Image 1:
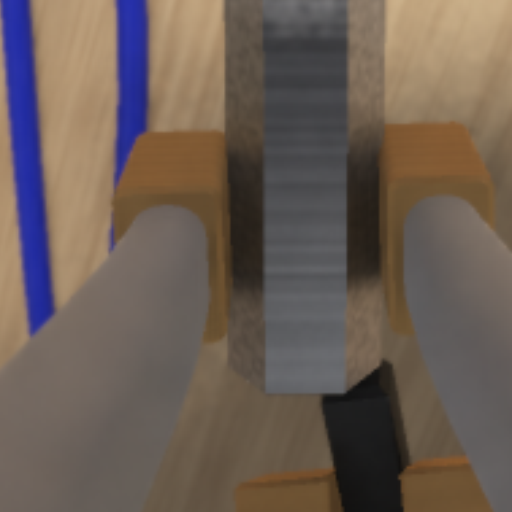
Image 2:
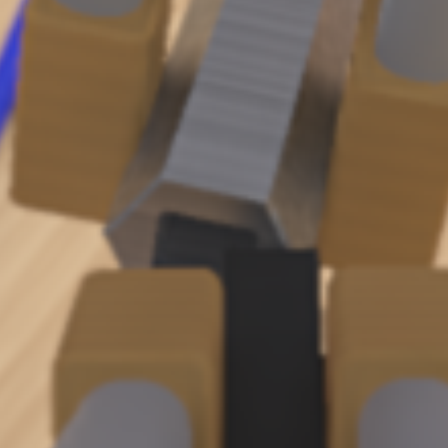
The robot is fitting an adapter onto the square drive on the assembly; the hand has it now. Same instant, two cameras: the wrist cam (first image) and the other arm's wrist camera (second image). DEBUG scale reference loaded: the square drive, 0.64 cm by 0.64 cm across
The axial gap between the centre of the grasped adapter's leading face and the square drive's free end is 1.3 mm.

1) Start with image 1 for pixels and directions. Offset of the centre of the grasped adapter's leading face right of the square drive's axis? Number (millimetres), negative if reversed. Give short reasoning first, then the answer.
Leading end at (304, 368), square drive at (355, 375)
Gap along the axis ≈ 1.3 mm
Pushed straight on, it lands at (307, 381)
Its miss has a component of 48.7 px left
Scale that way ≈ 10.82 px/mm
Offset = 48.7 / 10.82 = 4.5 mm
Answer: -4.5
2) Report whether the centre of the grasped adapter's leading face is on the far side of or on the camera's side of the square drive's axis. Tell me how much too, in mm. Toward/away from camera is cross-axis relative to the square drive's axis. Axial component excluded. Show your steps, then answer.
Image 1: leading end at (304, 368), square drive at (355, 375)
Image 2: leading end at (202, 258), square drive at (271, 274)
Let g be the gap along the axis, d the offset away from image 1's camera, and s the offset to the right in image 1
s ≈ -4.5 mm
In image 1 it looks 1.5 mm out along the axis: 0.88 g + 0.47 d + 0.01 s = 1.5
In image 2 it looks 1.1 mm out along the axis: 0.71 g - 0.69 d - 0.15 s = 1.1
Solving: g = 1.3 mm, d = 0.8 mm
Answer: 0.8 mm to the far side
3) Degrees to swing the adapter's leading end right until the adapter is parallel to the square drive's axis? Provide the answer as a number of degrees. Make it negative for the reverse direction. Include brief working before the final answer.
Leading end at (304, 368)
30 mm back along its center line: (305, 50)
If it were straight, that would be at (240, 61)
The difference has a component of 65.6 px right
At about 11.53 px/mm, that's 65.6 / 11.53 = 5.7 mm
Its tail end leans asin(5.7 / 30) = 11° that way, so its leading end points left
Answer: 11
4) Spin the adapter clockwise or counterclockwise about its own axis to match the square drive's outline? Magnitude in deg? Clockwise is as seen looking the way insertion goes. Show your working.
Across its leading end, its midline runs from (232, 369) to (375, 367)
Matched to the square drive, that would run from (234, 365) to (375, 372)
So it's rolled about 8° counterclockwise
Answer: 8° clockwise
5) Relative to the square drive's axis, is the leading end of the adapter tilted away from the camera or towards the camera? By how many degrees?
4° towards
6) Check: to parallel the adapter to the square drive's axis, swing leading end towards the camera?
No
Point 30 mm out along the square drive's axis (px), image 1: (295, 67)
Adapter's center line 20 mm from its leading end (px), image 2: (253, 93)
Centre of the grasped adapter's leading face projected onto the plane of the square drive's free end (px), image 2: (202, 272)
